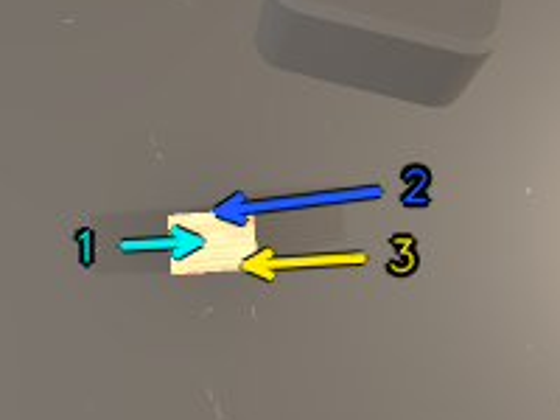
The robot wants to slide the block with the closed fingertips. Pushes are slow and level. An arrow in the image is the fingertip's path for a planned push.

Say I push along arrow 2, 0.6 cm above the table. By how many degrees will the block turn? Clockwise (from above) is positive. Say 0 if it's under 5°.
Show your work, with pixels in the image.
The push goes from (377, 191) to (219, 211).
In the image, it goes mostly left.
The center of mass is at (211, 241).
The push's line passes above the center of mass.
Pushing left, above the center of mass, turns it counterclockwise.
Answer: -33
